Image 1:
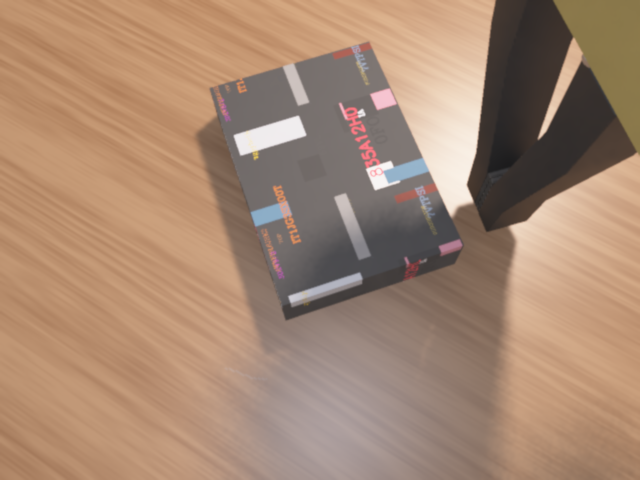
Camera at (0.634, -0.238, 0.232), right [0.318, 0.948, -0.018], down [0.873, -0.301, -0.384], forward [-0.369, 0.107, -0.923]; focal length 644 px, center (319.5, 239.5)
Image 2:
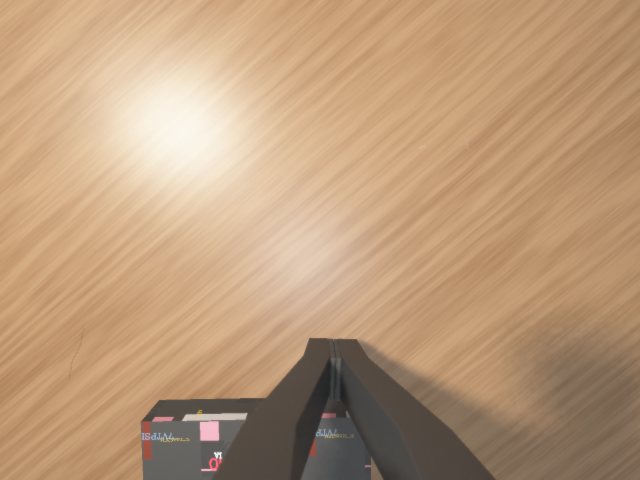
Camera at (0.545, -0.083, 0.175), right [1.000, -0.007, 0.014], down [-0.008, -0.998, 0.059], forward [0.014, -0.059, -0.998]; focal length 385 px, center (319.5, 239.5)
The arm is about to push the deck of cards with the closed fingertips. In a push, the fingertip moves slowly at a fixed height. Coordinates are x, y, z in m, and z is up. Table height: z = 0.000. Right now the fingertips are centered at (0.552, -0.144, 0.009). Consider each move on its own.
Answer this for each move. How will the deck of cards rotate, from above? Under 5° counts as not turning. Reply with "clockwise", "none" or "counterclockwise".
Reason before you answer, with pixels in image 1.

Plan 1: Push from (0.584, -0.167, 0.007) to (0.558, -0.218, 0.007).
Center of mass: (329, 174)
Path: (472, 297) to (317, 278)
Looking along the push, its line passes 0.042 m left of the center of mass.
Pushing on the left turns it clockwise.
Answer: clockwise

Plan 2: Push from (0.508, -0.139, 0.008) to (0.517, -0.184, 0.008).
Center of mass: (329, 174)
Path: (461, 106) to (364, 156)
The line of the push goes through the center of mass.
That leaves almost no lever to turn it.
Answer: none

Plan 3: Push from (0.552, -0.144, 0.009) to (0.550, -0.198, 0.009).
Center of mass: (329, 174)
Path: (496, 202) to (360, 239)
Looking along the push, its line passes 0.030 m left of the center of mass.
Pushing on the left turns it clockwise.
Answer: clockwise

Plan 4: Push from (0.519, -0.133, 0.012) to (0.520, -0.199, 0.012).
Center of mass: (329, 174)
Path: (487, 118) to (333, 169)
The line of the push goes through the center of mass.
That leaves almost no lever to turn it.
Answer: none

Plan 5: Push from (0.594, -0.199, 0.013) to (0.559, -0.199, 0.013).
Center of mass: (329, 174)
Path: (402, 347) to (366, 257)
Looking along the push, its line passes 0.001 m right of the center of mass.
That leaves almost no lever to turn it.
Answer: none
